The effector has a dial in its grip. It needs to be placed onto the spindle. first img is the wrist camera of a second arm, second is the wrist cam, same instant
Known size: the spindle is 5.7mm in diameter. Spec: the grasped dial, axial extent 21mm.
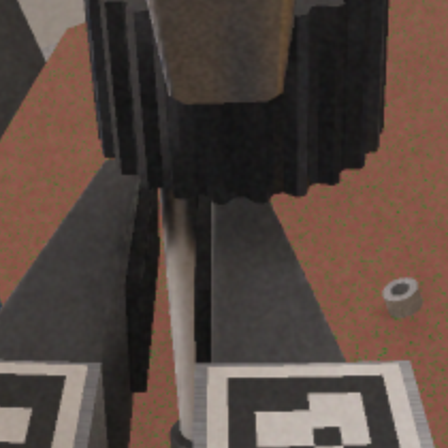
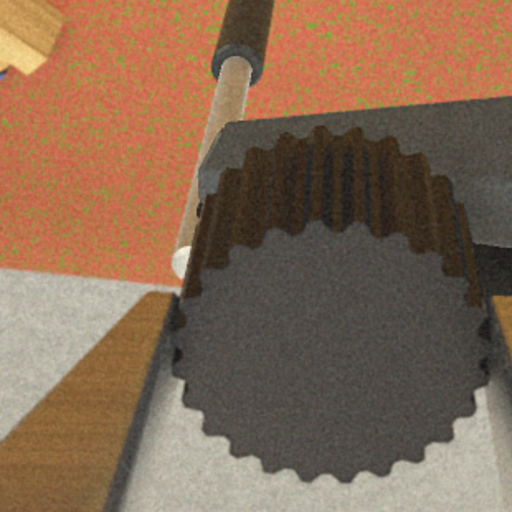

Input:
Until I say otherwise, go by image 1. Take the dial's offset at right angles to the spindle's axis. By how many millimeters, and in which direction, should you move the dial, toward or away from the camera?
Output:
19.1 mm away from the camera
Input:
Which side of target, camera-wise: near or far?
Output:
Near.
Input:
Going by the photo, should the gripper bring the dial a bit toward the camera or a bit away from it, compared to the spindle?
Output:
A bit away from the camera, 19.1 mm.
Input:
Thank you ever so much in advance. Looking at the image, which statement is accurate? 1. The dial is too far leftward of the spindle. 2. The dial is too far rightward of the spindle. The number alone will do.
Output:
2
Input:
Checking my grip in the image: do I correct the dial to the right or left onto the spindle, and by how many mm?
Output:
Left, 8.6 mm
